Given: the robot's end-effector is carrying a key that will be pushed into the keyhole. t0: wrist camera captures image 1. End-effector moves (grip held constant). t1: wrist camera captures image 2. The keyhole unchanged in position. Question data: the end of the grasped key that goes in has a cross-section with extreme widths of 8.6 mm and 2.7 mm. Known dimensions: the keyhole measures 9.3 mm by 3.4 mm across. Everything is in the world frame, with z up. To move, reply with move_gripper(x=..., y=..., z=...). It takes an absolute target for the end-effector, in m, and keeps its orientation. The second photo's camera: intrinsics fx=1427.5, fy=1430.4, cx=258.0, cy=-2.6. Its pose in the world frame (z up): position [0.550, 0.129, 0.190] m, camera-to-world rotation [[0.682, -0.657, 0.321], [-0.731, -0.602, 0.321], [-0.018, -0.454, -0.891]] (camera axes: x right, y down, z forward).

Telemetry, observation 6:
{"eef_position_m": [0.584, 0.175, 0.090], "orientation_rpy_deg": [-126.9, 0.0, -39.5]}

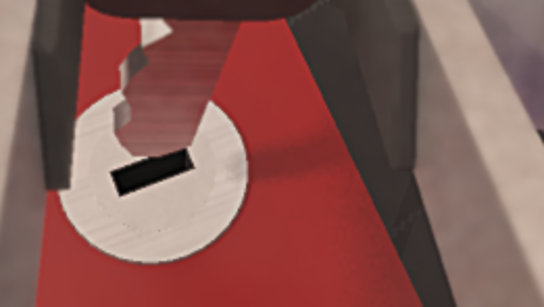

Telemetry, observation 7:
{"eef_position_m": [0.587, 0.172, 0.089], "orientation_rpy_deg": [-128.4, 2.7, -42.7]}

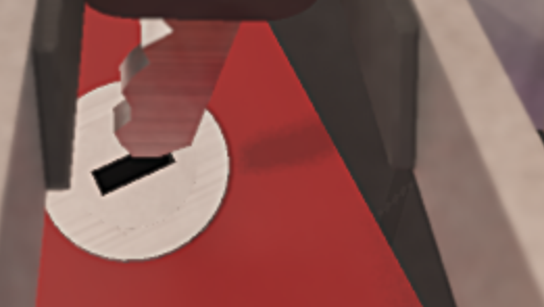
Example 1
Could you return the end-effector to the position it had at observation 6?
move_gripper(x=0.584, y=0.175, z=0.090)
